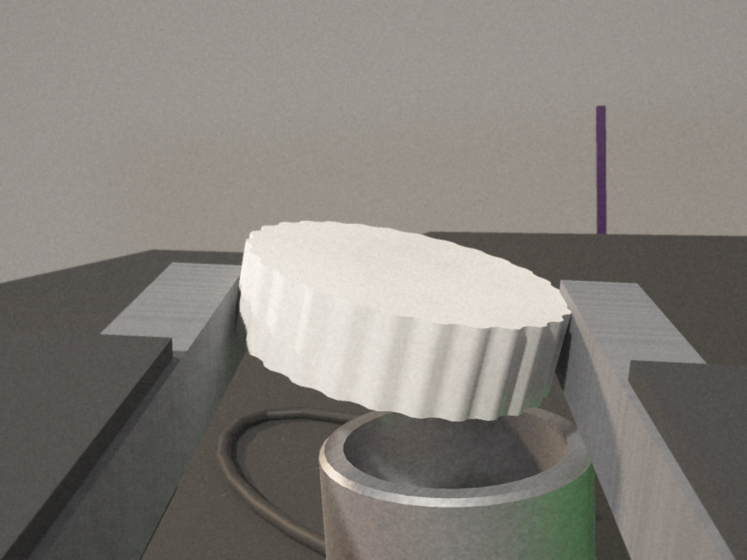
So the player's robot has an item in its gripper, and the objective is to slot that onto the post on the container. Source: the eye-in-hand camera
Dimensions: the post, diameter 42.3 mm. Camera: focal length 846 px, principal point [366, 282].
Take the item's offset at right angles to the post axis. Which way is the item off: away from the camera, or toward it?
away

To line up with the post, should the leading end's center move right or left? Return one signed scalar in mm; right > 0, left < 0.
+8.9

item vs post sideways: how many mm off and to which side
8.9 mm, left

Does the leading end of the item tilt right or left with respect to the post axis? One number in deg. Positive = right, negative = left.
-15

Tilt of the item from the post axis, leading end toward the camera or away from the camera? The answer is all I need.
away

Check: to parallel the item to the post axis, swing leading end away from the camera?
no
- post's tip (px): [454, 441]
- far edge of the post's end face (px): [448, 399]
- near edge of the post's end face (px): [461, 498]
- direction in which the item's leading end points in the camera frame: [-0.19, 0.94, 0.28]
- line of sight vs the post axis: 68°
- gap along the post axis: 15.3 mm
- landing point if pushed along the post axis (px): [397, 440]
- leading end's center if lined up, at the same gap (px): [450, 346]
